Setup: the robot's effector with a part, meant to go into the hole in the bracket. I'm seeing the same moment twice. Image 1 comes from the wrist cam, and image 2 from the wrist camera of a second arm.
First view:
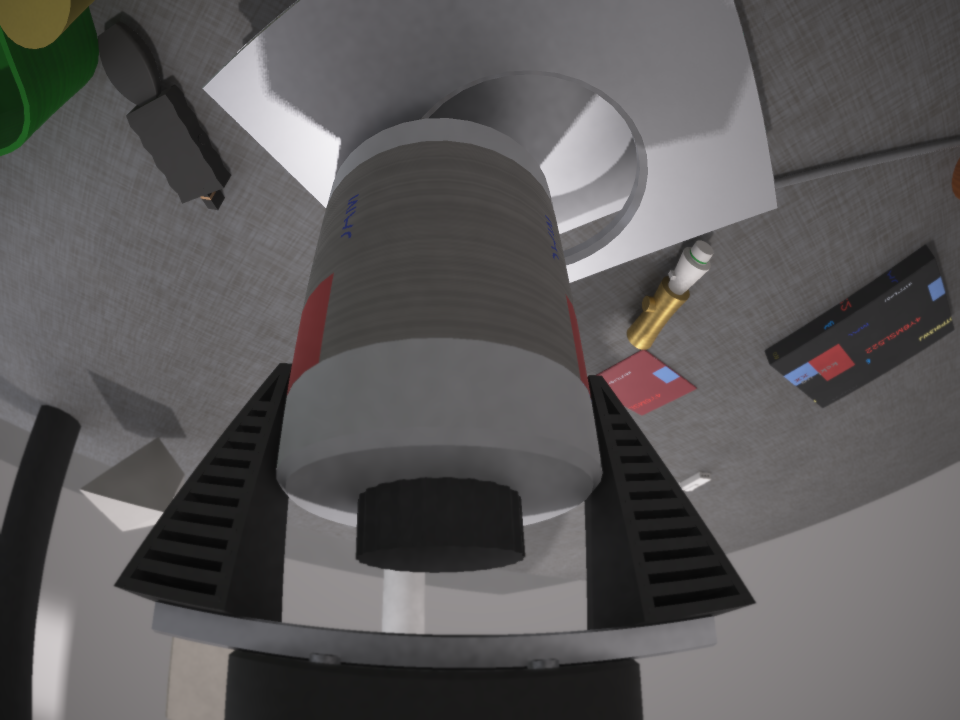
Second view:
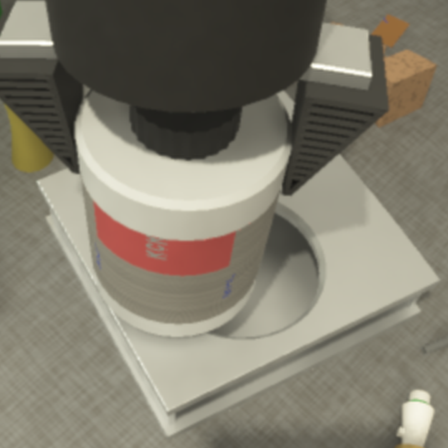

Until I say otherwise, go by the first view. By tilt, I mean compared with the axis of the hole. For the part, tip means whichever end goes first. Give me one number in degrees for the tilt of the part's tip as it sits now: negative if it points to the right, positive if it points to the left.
+2°
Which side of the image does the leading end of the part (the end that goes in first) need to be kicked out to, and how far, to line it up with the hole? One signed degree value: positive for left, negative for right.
-2°
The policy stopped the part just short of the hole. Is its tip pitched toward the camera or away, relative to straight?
Its tip is pitched toward the camera.
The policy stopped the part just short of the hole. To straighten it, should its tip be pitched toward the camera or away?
Its tip should be pitched away from the camera.
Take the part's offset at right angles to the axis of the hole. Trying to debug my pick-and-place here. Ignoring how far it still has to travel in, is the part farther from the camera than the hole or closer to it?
Farther
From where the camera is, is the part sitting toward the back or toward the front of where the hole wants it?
back
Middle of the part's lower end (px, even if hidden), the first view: (440, 208)
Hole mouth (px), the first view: (525, 185)
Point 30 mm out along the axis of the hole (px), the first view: (534, 254)
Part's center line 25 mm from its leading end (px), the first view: (439, 270)
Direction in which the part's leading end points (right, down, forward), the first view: [-0.04, -0.85, 0.53]
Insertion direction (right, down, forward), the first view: [-0.01, -0.82, 0.57]
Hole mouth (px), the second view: (237, 260)
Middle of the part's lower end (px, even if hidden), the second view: (175, 265)
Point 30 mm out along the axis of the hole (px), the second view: (243, 215)
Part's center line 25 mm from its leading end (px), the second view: (177, 231)
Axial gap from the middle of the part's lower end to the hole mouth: 3 mm
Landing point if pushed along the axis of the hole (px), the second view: (175, 269)
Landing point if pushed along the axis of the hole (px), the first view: (440, 202)
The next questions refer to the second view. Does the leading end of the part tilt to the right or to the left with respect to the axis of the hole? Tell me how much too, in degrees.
2 deg left
